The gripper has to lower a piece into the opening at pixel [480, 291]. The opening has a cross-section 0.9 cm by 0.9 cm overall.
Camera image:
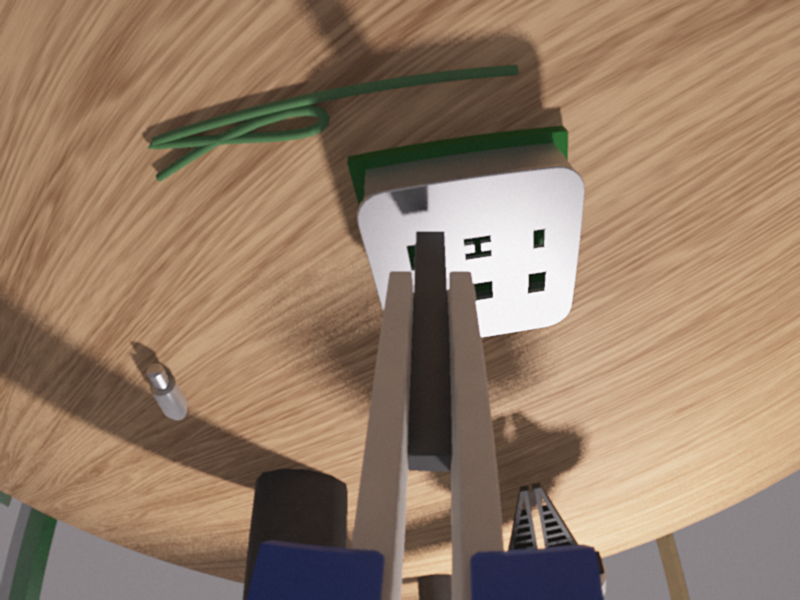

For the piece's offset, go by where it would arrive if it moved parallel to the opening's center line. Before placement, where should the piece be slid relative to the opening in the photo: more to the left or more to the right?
It should be slid more to the right.
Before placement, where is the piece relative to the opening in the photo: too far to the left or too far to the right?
It's too far to the left.
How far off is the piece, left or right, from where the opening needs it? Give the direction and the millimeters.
12.1 mm left
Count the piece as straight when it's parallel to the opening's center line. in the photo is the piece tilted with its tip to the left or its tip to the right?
right
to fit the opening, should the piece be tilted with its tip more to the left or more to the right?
left
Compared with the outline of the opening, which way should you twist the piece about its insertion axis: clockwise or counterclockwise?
Twist it counterclockwise.
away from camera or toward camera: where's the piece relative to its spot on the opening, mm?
toward camera, 30.5 mm
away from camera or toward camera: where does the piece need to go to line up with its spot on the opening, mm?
away from camera, 30.5 mm
